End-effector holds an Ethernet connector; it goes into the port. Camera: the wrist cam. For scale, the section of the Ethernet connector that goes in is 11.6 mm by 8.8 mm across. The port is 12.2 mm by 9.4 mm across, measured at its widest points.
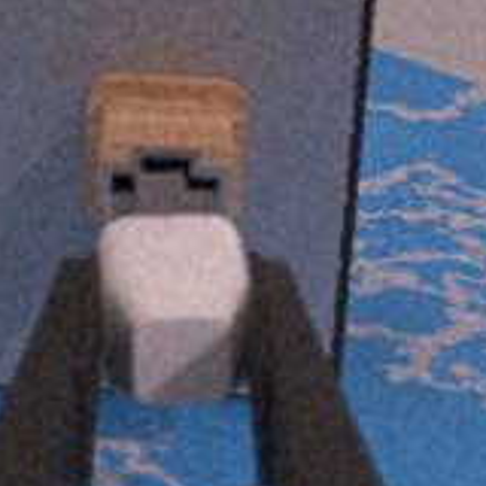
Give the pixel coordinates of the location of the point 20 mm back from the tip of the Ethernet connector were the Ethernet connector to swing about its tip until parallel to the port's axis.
(157, 299)
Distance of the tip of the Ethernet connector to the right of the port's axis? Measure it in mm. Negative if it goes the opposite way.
-1
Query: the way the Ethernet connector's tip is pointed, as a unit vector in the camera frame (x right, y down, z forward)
[-0.09, -0.43, 0.90]
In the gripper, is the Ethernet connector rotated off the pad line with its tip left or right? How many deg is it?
Left, 4 deg
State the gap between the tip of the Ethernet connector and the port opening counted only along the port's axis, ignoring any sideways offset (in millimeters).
11 mm
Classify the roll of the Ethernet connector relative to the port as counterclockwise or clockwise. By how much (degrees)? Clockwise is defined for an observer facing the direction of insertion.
Counterclockwise, 3 deg
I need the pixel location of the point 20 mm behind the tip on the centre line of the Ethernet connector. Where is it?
(172, 301)
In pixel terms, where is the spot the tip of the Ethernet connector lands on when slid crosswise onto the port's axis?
(163, 244)
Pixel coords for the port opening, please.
(164, 205)
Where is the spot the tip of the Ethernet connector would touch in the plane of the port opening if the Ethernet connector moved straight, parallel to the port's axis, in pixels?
(159, 182)
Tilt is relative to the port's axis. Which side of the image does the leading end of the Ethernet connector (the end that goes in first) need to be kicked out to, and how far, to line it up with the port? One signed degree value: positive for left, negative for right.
-4°
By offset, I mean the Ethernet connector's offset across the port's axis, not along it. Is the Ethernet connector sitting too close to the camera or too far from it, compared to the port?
Too close
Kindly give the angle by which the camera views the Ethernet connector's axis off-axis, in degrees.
23 deg
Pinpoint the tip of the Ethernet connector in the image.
(158, 220)
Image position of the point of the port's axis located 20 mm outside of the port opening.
(163, 277)
